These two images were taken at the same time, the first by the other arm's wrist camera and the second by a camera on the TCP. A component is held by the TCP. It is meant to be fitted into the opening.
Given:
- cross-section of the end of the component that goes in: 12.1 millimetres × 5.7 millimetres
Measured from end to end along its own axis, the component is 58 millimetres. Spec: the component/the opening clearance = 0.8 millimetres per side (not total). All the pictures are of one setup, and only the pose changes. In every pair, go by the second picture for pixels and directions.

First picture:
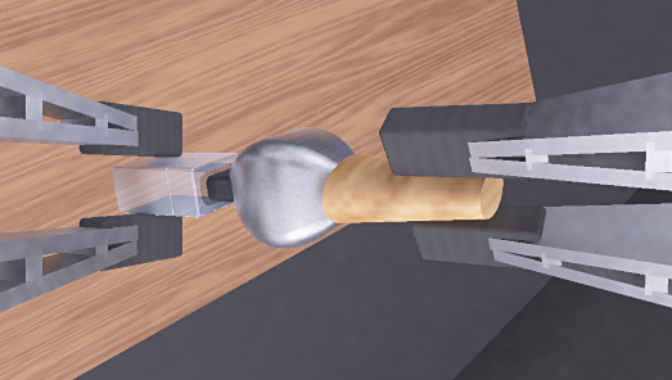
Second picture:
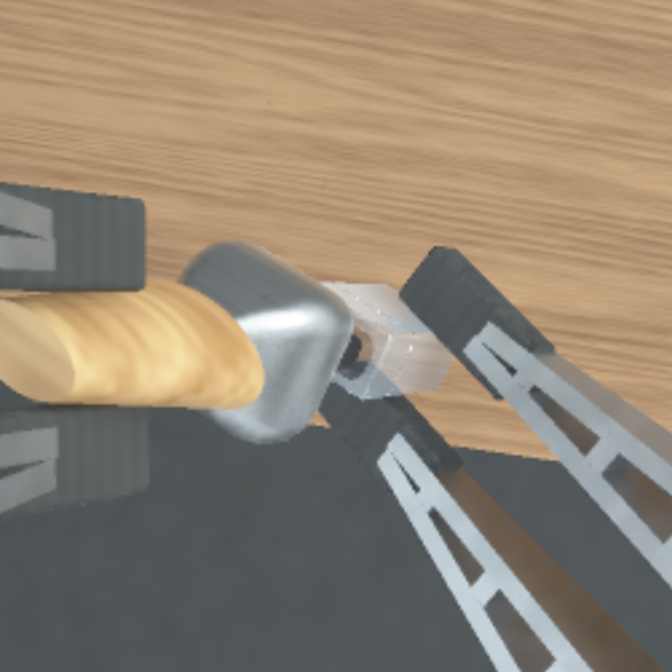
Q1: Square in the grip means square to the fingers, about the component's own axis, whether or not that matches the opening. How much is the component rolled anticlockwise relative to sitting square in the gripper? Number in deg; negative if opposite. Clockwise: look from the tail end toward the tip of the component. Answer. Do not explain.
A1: -29
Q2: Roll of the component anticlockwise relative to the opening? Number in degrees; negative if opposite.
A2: 0
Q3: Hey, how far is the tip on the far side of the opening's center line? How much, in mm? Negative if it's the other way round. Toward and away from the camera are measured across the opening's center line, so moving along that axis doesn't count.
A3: +0.6
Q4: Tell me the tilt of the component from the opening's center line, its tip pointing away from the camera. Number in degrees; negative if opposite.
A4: 0

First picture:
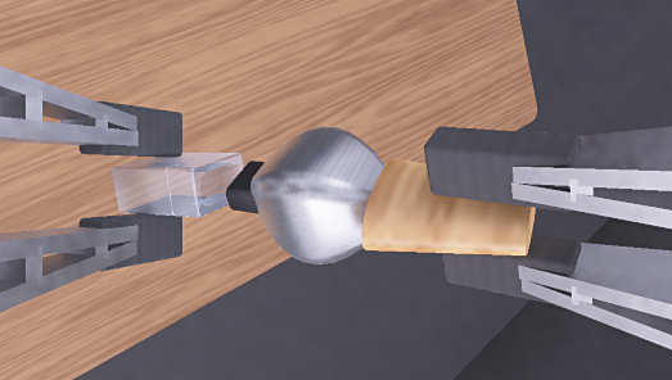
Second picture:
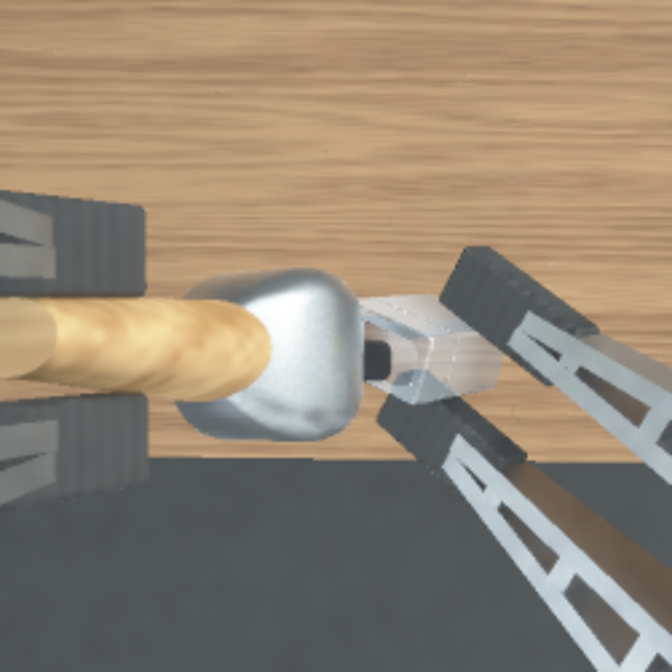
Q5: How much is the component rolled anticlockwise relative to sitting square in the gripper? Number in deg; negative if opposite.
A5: +1
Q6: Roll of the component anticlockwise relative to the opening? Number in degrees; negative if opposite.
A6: +22
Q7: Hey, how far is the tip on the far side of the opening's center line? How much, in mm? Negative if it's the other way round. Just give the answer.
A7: -1.3
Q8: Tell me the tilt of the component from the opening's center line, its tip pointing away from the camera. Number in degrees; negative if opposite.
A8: -1

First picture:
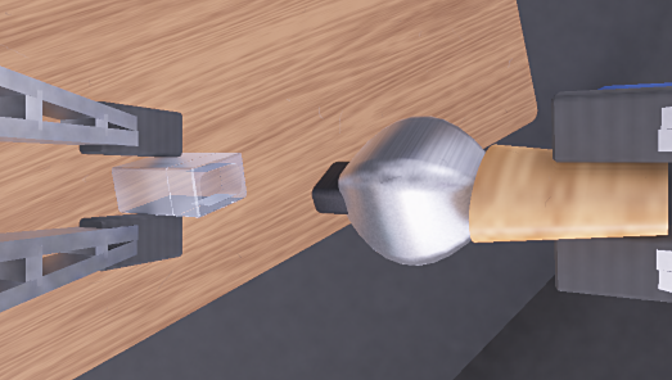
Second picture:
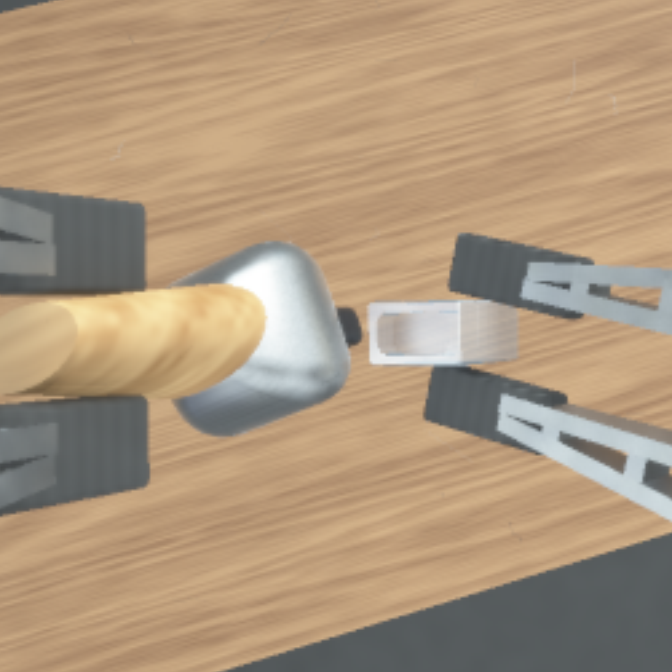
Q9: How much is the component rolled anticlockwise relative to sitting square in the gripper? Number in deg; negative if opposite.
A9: +19
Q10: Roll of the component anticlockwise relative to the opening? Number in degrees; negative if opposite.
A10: +19
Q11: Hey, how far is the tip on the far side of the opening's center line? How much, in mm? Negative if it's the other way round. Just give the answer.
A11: -0.1
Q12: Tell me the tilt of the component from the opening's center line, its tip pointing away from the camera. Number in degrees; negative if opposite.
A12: 0

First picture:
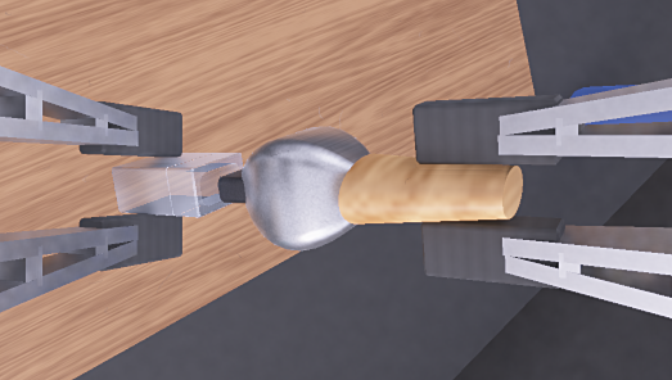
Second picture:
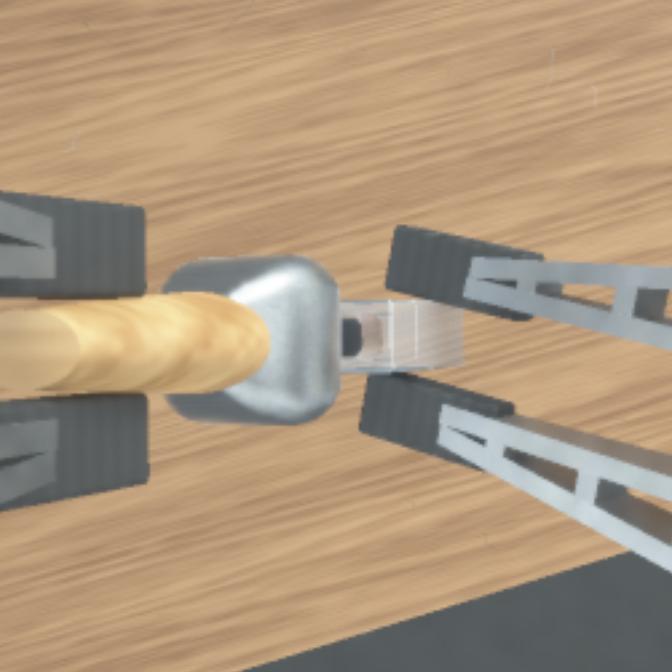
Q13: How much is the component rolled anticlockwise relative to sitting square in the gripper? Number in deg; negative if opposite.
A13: 0
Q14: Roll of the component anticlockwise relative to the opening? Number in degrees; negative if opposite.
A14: 0
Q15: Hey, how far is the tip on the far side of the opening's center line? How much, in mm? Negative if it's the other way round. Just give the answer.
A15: 0.0
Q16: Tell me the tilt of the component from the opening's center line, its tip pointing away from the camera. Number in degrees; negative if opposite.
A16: 0

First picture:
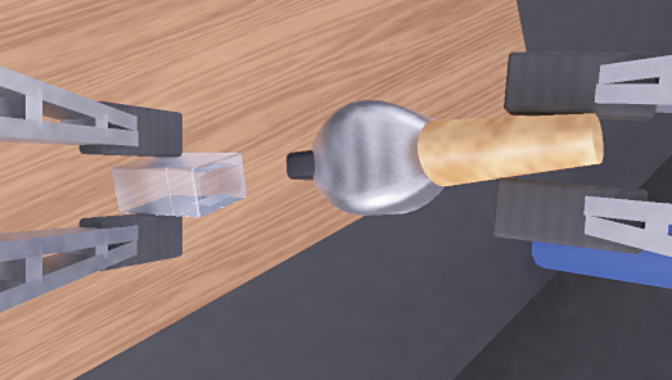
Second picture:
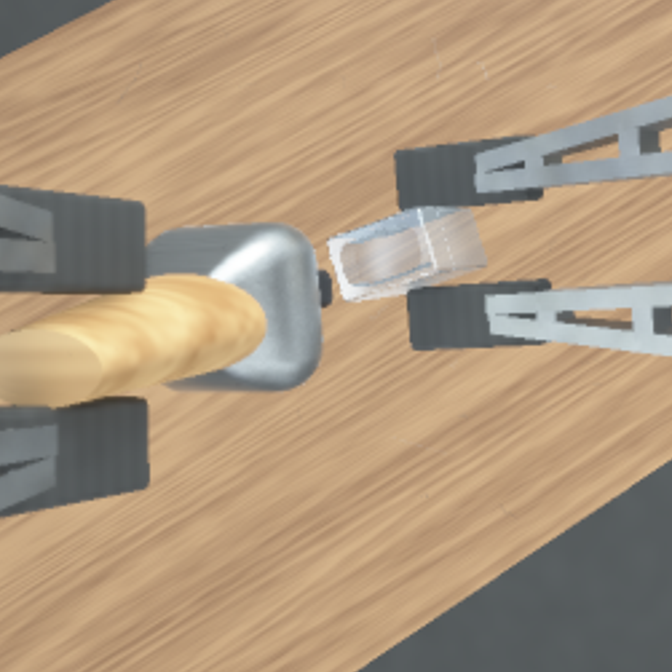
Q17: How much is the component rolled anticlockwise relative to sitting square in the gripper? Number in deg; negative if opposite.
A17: 0
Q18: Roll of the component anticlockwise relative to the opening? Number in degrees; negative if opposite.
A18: -16
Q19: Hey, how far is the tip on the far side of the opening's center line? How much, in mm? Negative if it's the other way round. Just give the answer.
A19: +6.3
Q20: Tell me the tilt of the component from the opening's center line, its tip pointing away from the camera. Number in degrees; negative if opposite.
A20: +1

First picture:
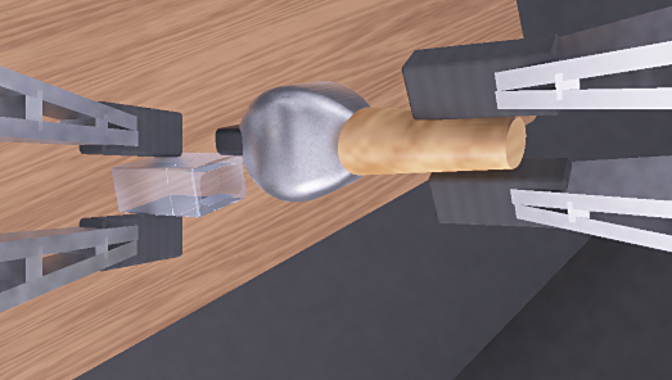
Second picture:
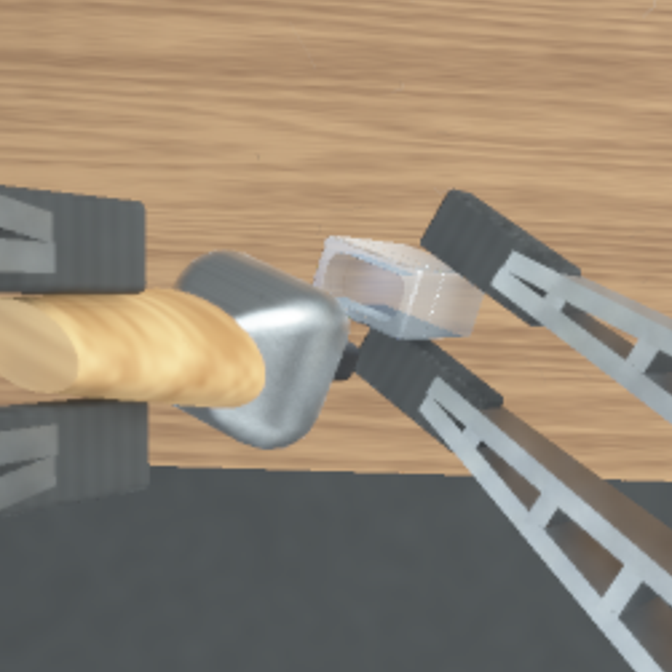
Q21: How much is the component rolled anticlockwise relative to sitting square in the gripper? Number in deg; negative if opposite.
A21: -23
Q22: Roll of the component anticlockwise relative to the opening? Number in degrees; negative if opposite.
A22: -2
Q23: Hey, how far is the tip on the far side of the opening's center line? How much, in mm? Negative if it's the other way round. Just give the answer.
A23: +3.6
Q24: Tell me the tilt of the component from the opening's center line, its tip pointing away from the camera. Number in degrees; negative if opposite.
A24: +1
